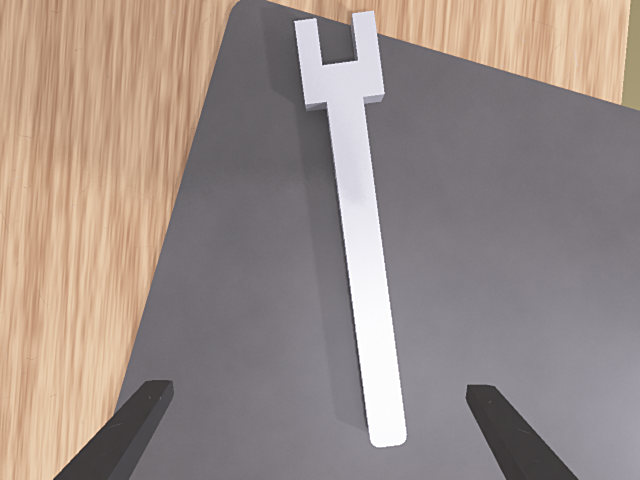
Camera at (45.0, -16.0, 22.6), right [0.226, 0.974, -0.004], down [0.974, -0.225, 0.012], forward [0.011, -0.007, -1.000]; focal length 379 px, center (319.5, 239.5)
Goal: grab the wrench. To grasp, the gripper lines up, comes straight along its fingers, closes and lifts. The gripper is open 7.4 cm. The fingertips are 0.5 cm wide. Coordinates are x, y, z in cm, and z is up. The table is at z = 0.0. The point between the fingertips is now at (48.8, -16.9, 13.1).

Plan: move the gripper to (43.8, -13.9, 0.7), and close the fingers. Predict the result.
It's held firmly, and lifts cleanly.

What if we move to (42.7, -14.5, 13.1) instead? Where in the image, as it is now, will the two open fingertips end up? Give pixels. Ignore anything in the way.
(211, 129) and (507, 133)

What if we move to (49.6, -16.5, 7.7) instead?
(241, 350) and (428, 353)

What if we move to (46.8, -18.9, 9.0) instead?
(149, 302) and (355, 304)

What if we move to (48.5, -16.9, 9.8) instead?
(208, 340) and (427, 343)

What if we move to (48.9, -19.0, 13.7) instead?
(77, 422) and (390, 426)

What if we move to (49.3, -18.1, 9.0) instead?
(186, 363) and (393, 366)

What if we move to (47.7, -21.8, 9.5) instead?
(68, 348) and (281, 351)
